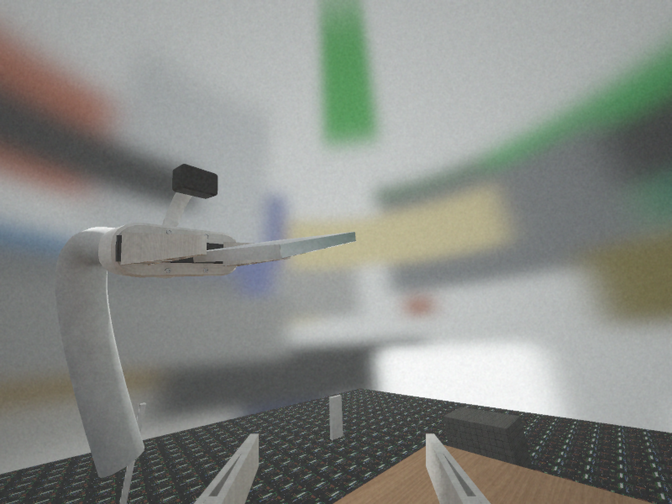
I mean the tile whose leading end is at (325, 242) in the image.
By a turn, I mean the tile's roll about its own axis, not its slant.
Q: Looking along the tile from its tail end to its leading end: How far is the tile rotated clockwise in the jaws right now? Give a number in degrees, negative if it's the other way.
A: 13
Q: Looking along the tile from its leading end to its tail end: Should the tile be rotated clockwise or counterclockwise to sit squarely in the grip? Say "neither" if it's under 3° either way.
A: clockwise
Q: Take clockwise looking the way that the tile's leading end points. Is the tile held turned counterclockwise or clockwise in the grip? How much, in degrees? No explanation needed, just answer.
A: clockwise, 13°
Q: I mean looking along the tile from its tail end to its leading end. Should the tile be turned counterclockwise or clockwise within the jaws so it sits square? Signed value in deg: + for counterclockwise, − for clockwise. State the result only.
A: 13
